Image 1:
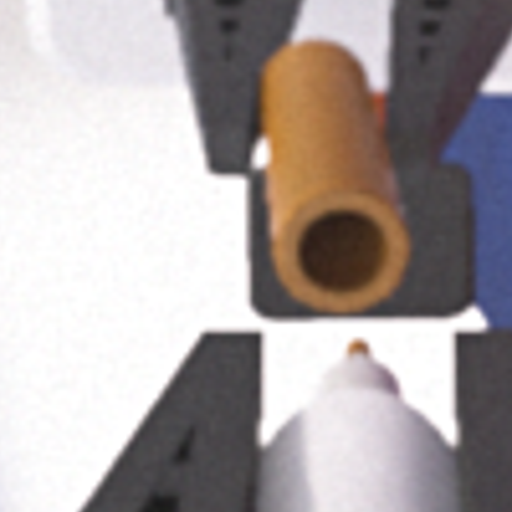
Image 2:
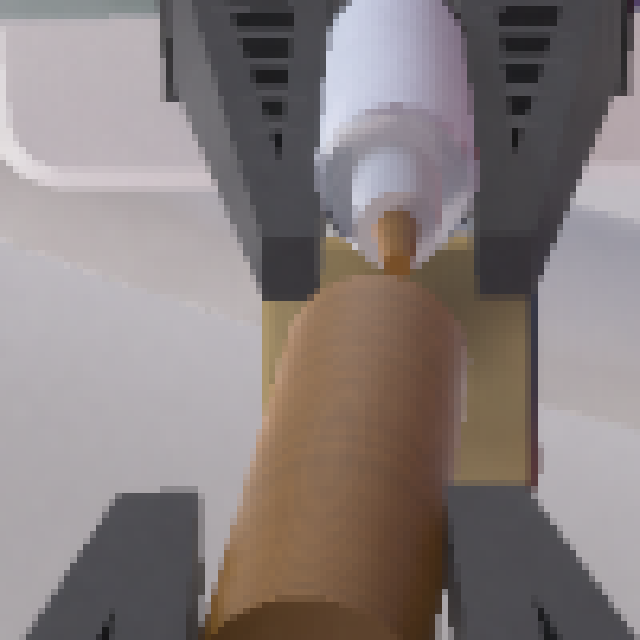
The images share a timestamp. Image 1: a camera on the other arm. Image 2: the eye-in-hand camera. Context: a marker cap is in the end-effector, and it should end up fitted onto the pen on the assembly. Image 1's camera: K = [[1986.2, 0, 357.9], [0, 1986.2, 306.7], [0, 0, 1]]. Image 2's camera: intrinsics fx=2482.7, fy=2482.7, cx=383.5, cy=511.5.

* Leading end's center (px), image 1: (342, 251)
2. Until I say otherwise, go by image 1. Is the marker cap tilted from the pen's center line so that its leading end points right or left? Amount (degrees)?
Right, 4 degrees
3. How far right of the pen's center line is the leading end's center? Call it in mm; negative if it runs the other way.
-1.3
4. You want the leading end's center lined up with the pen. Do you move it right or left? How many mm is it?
Right, 1.3 mm
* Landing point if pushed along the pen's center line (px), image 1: (340, 389)
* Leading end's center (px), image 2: (377, 359)
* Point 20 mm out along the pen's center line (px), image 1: (358, 239)
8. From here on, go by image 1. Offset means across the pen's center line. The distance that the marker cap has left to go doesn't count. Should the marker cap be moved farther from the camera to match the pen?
No
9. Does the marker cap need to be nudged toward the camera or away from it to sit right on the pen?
Toward it
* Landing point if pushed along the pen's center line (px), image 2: (378, 222)
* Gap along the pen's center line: 25.0 mm
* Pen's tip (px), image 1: (358, 349)
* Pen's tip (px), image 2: (397, 265)
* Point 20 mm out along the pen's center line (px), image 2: (398, 375)
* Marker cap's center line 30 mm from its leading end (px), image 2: (330, 587)
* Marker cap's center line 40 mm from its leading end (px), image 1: (316, 96)
